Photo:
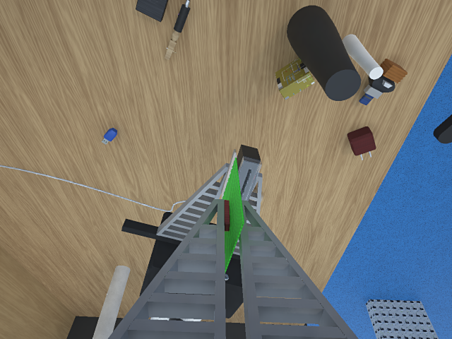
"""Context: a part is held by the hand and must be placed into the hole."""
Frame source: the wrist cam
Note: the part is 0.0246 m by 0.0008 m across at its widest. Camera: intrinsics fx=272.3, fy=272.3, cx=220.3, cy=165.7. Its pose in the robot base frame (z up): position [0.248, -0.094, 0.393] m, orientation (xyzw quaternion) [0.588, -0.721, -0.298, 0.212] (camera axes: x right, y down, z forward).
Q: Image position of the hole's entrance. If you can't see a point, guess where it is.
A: [243, 188]
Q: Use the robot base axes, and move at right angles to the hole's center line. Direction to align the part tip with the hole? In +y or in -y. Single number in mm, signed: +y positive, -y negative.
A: -5.6
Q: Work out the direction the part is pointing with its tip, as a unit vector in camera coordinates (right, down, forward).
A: [0.00, -0.45, 0.89]
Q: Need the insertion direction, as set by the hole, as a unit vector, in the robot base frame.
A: [-0.26, 0.10, -0.96]
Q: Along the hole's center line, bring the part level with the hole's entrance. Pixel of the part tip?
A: [228, 163]
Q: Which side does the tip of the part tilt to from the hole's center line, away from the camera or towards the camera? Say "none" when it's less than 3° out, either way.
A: none
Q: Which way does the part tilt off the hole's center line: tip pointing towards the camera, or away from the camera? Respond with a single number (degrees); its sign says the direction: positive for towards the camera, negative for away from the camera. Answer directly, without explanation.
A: 0.0
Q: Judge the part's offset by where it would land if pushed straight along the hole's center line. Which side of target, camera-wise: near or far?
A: Near.
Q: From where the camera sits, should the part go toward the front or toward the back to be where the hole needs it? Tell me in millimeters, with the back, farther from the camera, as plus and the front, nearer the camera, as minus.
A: +16.8 mm
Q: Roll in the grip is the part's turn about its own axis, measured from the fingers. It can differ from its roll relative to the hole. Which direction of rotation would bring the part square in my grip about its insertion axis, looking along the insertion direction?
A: Counterclockwise
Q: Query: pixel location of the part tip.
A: [228, 170]
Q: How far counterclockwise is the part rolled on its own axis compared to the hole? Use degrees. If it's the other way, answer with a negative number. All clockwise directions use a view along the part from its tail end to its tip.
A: 0.6
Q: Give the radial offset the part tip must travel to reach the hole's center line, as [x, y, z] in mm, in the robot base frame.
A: [-16.9, -5.6, 4.1]
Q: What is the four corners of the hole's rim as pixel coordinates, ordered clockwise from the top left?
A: [249, 169], [251, 170], [238, 206], [235, 206]
